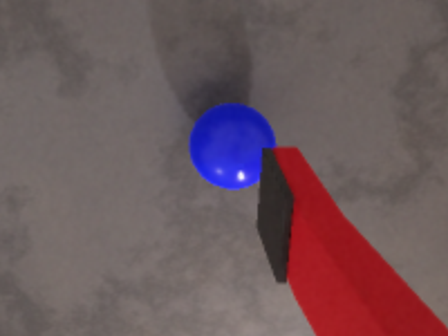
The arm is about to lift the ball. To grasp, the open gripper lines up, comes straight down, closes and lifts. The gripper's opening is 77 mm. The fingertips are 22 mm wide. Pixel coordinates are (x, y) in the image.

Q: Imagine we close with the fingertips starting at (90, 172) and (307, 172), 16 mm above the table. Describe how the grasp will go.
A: It's held firmly, and lifts cleanly.
